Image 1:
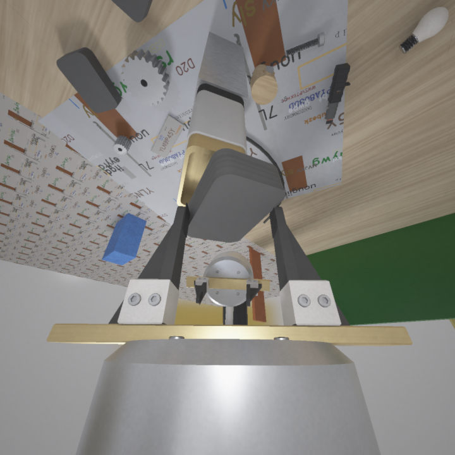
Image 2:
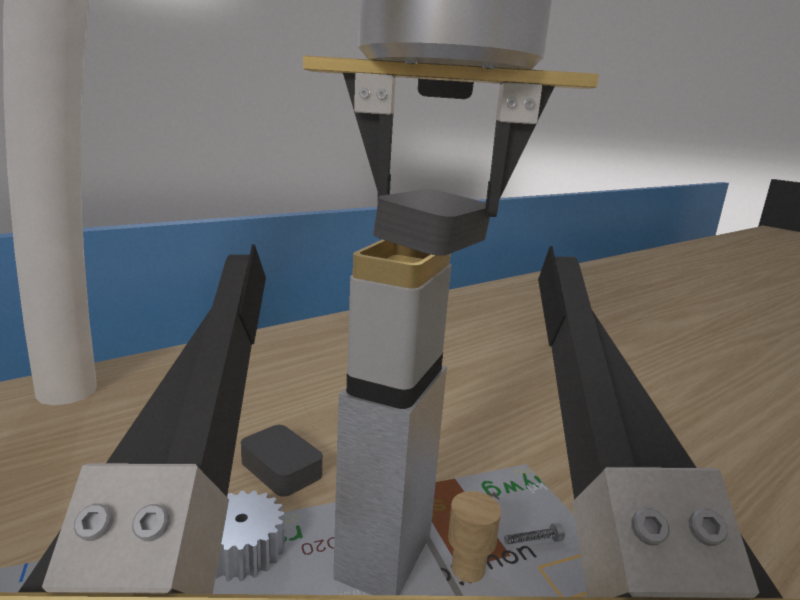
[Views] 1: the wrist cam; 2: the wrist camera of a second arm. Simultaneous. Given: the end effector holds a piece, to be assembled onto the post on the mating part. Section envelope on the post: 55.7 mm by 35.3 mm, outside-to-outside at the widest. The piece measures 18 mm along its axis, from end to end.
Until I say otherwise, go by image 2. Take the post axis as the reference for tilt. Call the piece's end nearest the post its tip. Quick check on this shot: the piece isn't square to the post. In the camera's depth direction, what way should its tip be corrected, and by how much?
Toward the camera, 1.6°

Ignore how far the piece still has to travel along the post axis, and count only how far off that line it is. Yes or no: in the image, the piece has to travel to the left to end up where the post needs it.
Yes

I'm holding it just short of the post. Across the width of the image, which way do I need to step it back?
To the left.

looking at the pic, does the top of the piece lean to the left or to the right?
right

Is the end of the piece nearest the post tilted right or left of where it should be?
left

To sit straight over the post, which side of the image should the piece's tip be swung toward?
Right
